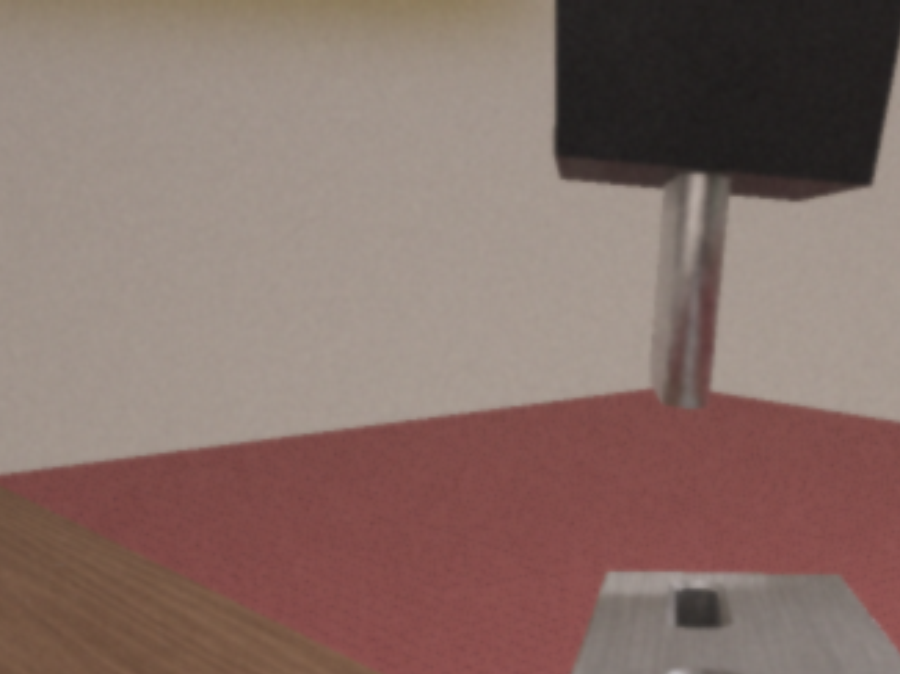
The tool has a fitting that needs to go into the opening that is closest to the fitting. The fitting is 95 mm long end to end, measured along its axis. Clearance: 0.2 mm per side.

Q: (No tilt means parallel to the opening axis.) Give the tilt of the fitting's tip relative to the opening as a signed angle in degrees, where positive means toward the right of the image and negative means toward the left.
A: -4°
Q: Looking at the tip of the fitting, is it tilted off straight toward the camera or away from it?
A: Away
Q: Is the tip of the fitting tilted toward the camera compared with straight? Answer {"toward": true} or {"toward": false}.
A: {"toward": false}
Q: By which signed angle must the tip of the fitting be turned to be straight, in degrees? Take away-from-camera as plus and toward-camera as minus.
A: -5°
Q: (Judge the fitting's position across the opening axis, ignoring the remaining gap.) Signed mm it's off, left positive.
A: 3 mm
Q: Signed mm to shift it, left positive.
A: -3 mm
